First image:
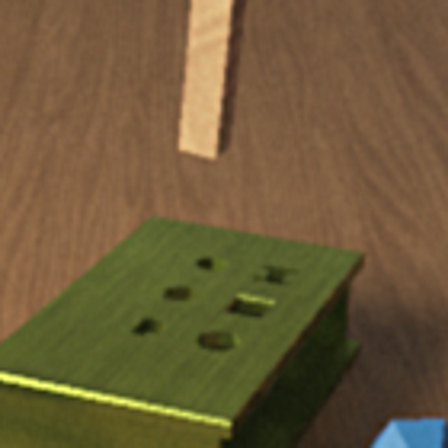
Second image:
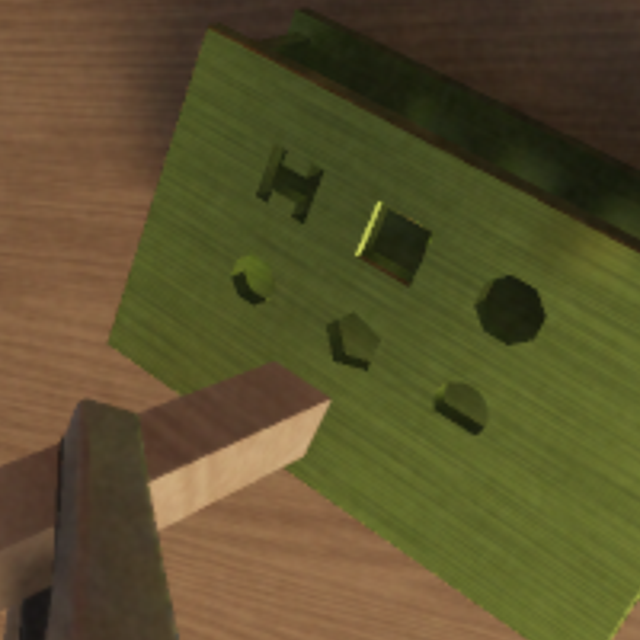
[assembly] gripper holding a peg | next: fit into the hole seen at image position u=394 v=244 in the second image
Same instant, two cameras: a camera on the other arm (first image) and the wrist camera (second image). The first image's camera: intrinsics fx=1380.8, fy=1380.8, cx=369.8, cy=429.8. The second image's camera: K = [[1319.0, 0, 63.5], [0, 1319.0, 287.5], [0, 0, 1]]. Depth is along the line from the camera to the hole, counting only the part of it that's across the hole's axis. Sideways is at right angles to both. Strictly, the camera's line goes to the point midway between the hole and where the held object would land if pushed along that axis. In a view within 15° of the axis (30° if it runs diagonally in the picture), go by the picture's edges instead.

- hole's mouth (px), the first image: (249, 306)
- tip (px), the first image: (204, 148)
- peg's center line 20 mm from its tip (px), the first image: (213, 63)
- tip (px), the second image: (289, 408)
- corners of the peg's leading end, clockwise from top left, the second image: (275, 360), (332, 398), (304, 455), (249, 417)
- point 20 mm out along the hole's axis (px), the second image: (328, 275)
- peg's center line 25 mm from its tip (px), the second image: (181, 456)
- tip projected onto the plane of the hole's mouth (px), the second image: (443, 317)
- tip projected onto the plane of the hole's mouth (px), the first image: (207, 321)

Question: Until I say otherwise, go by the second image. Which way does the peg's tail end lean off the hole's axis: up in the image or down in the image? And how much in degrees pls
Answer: up, 4 deg

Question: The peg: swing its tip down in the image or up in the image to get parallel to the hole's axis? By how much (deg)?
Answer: up, 4 deg

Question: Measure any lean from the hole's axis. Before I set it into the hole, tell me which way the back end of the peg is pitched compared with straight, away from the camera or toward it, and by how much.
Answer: Toward the camera by 5°

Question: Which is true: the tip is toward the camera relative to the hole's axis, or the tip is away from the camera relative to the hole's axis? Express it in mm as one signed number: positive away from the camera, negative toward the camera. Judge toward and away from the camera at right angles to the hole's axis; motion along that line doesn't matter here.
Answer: -1.2

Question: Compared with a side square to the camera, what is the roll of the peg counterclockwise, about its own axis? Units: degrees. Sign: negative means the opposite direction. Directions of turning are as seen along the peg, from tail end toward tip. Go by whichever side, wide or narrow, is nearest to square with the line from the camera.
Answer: 35
